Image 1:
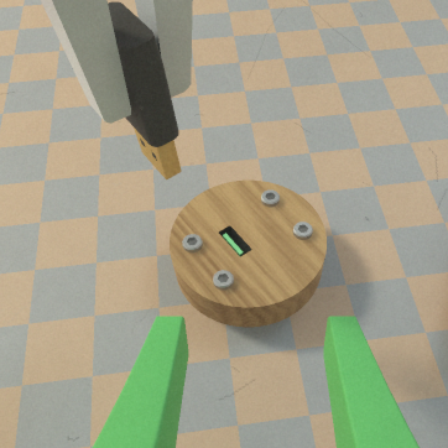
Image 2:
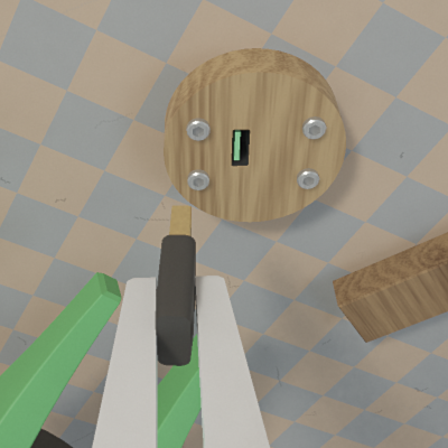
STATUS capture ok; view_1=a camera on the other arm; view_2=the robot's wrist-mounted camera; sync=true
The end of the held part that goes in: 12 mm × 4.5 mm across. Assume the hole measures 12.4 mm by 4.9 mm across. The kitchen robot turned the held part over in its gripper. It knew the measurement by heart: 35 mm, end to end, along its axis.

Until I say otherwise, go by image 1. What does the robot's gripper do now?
Tilt the held part's rear end 2 degrees right, pivoting on its tip. Shift the held part 17 mm right and 2 mm away from the camera. Then push it straight in.

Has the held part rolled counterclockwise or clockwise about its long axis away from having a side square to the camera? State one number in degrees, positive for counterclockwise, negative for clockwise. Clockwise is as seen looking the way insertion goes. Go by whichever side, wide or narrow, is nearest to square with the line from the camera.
+19
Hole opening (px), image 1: (235, 240)
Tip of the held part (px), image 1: (161, 162)
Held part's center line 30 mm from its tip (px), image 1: (128, 49)
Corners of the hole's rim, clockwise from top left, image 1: (217, 232), (230, 225), (252, 249), (240, 257)
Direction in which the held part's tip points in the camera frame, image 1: [0.04, 0.48, 0.88]
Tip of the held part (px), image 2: (182, 224)
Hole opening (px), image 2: (240, 148)
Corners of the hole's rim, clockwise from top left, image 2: (232, 129), (250, 129), (248, 165), (231, 166)
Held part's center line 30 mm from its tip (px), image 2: (174, 322)
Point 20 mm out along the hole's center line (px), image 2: (245, 192)
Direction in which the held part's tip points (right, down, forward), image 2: [0.05, -0.64, 0.76]
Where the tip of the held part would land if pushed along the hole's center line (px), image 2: (182, 131)
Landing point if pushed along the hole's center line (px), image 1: (182, 253)
